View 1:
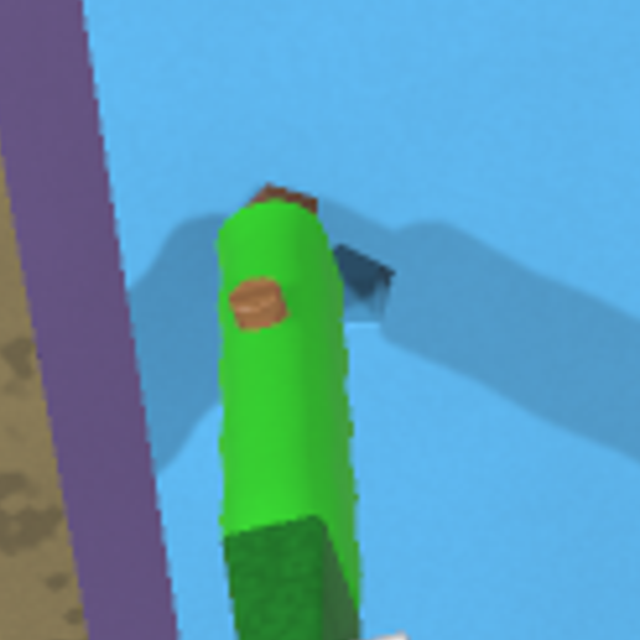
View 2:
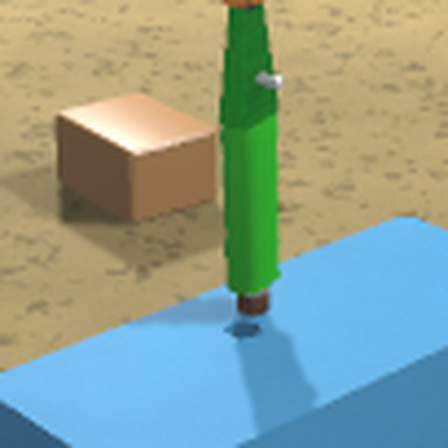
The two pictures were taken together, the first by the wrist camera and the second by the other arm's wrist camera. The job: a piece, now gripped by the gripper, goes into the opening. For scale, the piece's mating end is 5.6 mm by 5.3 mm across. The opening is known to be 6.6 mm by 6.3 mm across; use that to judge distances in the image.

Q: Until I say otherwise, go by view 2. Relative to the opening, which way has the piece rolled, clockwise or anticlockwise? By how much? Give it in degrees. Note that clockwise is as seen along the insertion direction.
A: Anticlockwise, 10 deg
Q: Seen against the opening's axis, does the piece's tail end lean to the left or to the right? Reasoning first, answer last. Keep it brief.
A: Tip at (253, 308)
50 mm back along its center line: (246, 23)
If it were straight, that would be at (260, 15)
The difference has a component of 13.1 px to the left
At about 6.5 px/mm, that's 13.1 / 6.5 = 2.0 mm
Its tail end leans asin(2.0 / 50) = 2° that way, so its tip points to the right
So: Left
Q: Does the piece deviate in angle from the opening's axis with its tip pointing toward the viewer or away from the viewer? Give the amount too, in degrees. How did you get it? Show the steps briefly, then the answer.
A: Tip at (253, 308)
50 mm back along its center line: (246, 23)
If it were straight, that would be at (260, 15)
The difference has a component of 7.4 px toward the viewer
At about 2.02 px/mm, that's 7.4 / 2.02 = 3.7 mm
Its tail end leans asin(3.7 / 50) = 4° that way, so its tip points away from the viewer
So: Away, 4 deg
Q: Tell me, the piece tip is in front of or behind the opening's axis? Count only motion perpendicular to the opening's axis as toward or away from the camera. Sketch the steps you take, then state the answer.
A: View 2: tip at (253, 308), opening at (242, 329)
View 1: tip at (278, 217), opening at (344, 289)
Let g be the gap along the axis, d the offset away from view 2's camera, and s the offset to the right in view 2
s ≈ 1.8 mm
In view 2 it looks 3.5 mm out along the axis: 0.89 g + 0.46 d = 3.5
In view 1 it looks -4.7 mm out along the axis: 0.53 g - 0.54 d - 0.65 s = -4.7
Solving: g = 0.4 mm, d = 6.9 mm
So: Behind
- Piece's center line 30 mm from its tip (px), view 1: (291, 524)
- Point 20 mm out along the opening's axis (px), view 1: (347, 467)
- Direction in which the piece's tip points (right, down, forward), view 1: [-0.03, -0.69, 0.72]
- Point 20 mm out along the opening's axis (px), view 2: (244, 218)
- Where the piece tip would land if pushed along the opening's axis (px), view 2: (253, 310)
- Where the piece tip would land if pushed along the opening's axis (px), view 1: (278, 214)
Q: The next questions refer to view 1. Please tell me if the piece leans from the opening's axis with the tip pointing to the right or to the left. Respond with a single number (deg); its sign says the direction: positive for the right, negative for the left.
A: -2
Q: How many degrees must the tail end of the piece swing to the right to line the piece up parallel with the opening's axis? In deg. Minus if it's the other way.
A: -2
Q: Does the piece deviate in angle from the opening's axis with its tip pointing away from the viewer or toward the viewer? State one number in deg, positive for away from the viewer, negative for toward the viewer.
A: -4
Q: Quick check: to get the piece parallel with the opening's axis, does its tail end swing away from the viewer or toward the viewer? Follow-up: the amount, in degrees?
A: Toward, 4 deg
